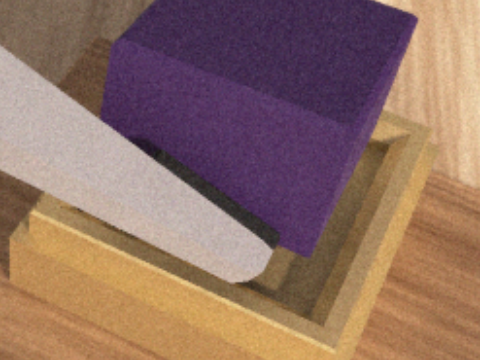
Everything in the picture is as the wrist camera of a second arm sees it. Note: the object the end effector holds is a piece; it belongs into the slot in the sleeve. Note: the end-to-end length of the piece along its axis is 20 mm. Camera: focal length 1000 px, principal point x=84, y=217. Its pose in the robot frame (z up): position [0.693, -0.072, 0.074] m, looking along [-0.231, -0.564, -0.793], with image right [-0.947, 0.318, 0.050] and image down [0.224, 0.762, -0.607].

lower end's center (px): x=238, y=152
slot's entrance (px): x=241, y=167
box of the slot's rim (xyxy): [77, 51, 394, 308]
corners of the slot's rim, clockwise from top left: x=182, y=51, x=394, y=136, x=313, y=308, x=77, y=201
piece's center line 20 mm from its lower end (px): x=274, y=26
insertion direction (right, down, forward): [-0.05, 0.61, 0.79]
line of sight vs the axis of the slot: 42°
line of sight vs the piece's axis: 52°
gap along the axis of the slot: 4 mm
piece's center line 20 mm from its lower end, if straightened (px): x=266, y=41
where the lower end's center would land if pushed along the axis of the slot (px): x=233, y=170

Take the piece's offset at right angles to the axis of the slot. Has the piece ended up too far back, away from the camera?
No

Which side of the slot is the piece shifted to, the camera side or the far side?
The camera side, 1 mm.

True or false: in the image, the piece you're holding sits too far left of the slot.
True

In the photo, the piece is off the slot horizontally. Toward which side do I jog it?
The right side

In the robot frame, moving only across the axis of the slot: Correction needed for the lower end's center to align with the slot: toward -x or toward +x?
-x

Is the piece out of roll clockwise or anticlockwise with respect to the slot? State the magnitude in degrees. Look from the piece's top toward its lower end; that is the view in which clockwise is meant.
0°

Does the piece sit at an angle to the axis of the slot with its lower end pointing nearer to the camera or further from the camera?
nearer

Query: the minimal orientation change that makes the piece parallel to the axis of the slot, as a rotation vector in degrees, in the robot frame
[-7, 6, 0]

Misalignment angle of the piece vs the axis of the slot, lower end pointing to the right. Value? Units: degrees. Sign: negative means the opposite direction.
-1

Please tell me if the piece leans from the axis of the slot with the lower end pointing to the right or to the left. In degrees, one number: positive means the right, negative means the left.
-1

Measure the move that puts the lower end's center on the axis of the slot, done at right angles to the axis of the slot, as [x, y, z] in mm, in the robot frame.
[-1.4, -0.2, 0.0]

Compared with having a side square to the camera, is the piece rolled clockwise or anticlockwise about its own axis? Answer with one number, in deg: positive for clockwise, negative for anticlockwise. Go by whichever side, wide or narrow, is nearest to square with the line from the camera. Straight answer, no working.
11

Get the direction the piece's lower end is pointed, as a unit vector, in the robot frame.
[0.11, 0.12, -0.99]
